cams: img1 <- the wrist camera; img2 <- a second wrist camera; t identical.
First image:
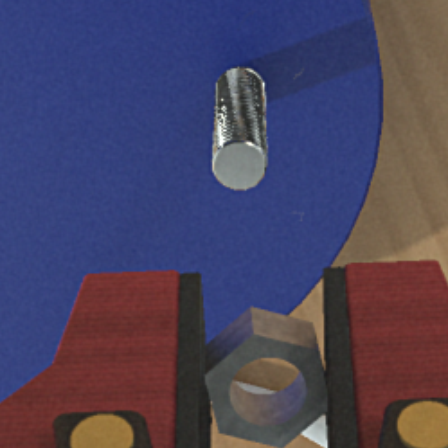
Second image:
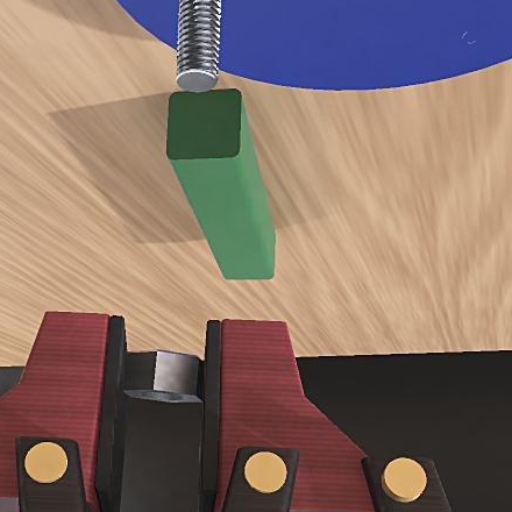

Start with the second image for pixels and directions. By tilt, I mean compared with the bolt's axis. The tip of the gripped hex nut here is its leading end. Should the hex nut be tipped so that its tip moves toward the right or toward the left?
Its tip should move toward the left.
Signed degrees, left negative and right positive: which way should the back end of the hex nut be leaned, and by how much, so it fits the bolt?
+3°
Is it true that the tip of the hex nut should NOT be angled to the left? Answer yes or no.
no
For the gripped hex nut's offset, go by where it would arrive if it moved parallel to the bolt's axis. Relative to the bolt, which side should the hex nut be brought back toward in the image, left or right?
Right
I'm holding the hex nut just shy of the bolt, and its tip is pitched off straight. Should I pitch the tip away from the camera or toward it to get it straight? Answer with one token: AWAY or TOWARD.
AWAY
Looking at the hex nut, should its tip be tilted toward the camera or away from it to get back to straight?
away
